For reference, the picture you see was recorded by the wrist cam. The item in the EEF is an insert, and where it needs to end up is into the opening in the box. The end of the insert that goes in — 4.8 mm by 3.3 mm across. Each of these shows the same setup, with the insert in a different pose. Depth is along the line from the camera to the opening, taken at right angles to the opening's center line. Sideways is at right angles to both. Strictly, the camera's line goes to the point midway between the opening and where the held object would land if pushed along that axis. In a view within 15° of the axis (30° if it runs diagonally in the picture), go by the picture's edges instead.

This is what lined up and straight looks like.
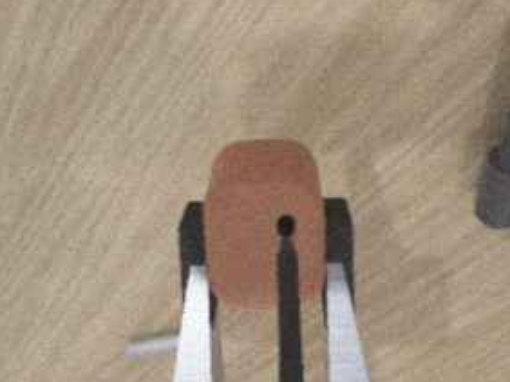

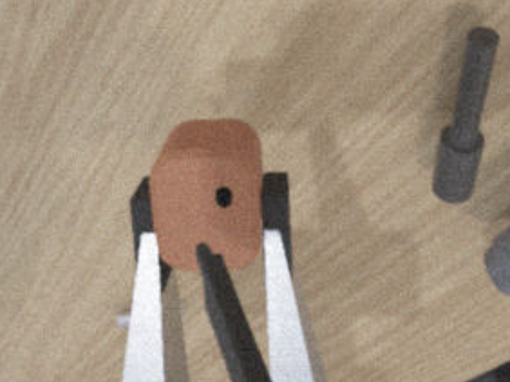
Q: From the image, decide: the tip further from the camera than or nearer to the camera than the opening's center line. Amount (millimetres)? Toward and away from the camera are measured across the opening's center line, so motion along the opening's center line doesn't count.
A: 0 mm
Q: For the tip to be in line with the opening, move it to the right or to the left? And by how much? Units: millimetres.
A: right, 2 mm
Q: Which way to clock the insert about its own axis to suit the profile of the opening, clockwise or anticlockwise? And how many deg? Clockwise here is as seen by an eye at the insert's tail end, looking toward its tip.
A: anticlockwise, 1°
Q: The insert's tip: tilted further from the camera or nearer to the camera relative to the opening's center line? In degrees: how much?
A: further, 5°
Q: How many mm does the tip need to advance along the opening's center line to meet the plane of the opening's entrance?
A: 30 mm

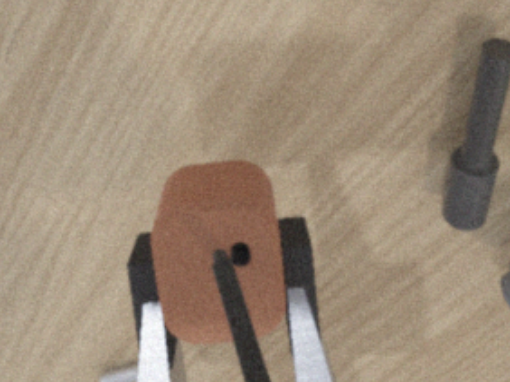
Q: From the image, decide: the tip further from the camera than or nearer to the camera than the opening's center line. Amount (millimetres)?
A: 0 mm
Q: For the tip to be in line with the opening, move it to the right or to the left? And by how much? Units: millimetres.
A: right, 4 mm
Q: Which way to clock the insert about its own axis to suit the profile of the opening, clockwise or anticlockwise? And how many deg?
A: clockwise, 10°
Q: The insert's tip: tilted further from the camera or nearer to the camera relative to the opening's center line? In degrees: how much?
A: further, 2°
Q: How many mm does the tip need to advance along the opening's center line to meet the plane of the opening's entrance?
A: 1 mm

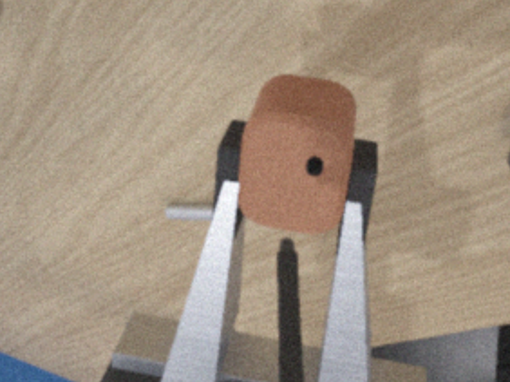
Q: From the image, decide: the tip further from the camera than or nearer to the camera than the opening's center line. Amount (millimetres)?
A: further, 3 mm
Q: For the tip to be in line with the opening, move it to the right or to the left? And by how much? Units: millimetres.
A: right, 3 mm
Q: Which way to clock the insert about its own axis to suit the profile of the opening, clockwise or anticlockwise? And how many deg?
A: clockwise, 8°
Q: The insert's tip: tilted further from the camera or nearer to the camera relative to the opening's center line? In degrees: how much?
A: further, 11°
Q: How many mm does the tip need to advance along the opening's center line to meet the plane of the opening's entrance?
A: 29 mm

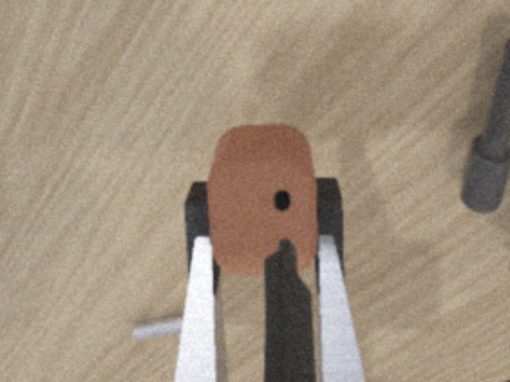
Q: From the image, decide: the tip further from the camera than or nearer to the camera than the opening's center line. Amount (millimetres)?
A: nearer, 1 mm
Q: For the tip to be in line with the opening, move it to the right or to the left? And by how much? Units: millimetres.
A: left, 1 mm
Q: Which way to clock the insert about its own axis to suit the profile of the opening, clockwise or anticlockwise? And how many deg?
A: clockwise, 32°
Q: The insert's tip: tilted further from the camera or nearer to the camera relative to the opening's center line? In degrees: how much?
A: 0°
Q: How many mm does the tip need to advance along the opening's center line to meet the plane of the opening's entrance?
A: 29 mm

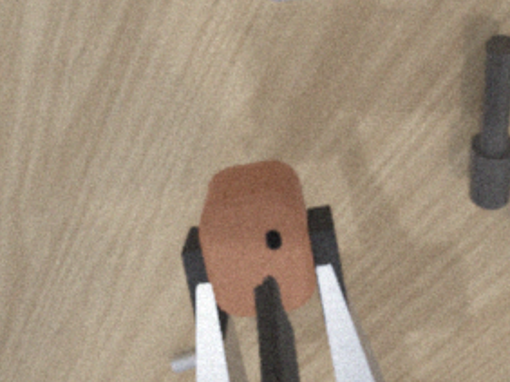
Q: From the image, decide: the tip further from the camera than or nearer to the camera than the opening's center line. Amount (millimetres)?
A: nearer, 3 mm
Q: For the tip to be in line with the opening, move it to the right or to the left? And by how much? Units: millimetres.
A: right, 1 mm
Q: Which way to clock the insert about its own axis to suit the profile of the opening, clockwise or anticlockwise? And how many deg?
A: clockwise, 13°
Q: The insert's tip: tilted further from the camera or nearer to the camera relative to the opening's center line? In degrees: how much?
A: further, 8°
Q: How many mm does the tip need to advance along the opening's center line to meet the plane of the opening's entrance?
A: 28 mm

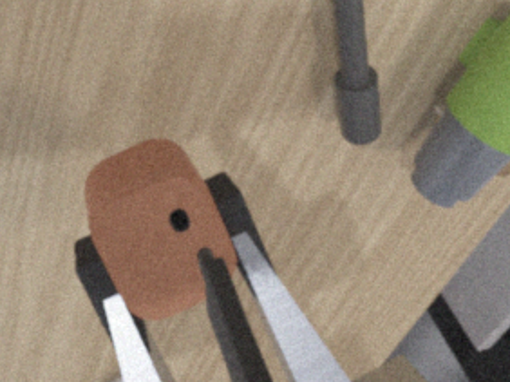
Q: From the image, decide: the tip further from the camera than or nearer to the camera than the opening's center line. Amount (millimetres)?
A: further, 5 mm
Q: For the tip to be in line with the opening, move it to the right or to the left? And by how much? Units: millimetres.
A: left, 2 mm
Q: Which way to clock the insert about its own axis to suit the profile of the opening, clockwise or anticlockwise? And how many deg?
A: anticlockwise, 19°
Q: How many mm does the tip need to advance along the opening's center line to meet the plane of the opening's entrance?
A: 11 mm

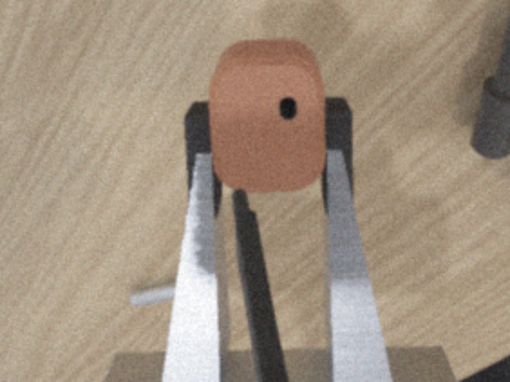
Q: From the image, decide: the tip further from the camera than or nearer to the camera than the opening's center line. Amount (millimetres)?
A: further, 12 mm
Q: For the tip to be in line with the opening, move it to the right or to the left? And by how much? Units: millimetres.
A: right, 10 mm
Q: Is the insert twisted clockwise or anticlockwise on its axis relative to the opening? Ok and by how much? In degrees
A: 0°
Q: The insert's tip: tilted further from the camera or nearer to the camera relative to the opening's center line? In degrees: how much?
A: nearer, 12°
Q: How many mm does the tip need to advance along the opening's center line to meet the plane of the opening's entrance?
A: 26 mm
